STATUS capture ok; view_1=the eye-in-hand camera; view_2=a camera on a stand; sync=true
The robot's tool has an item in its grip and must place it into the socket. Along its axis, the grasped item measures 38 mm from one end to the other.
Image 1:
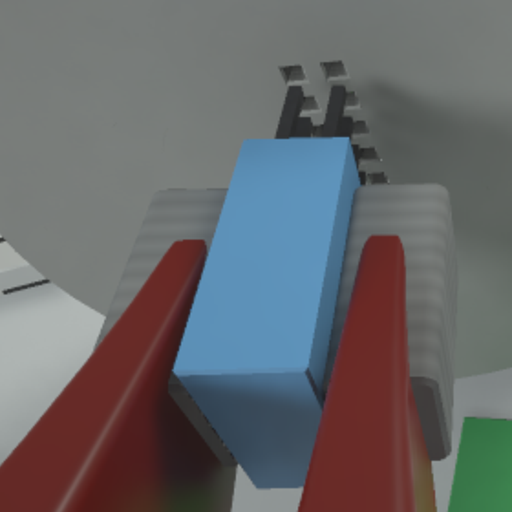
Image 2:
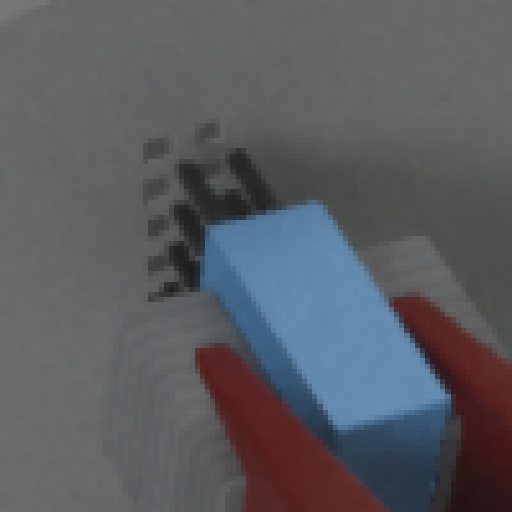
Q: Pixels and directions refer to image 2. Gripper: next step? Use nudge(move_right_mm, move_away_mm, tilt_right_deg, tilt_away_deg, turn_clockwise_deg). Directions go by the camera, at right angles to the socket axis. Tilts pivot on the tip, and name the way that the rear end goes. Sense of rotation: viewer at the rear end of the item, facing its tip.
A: nudge(0.2, 0.0, 0, 0, -6)
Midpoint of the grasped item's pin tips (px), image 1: (333, 149)
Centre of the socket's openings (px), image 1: (338, 131)
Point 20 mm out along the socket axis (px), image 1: (314, 255)
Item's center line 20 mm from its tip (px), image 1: (308, 279)
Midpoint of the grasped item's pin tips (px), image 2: (198, 241)
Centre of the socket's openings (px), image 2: (186, 218)
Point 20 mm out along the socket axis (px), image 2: (277, 361)
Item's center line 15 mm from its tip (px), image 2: (267, 348)
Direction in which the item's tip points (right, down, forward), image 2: [-0.45, -0.66, 0.59]
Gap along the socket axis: 3.2 mm
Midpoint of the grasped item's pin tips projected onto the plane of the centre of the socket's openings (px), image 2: (184, 219)
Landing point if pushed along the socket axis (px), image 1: (337, 131)
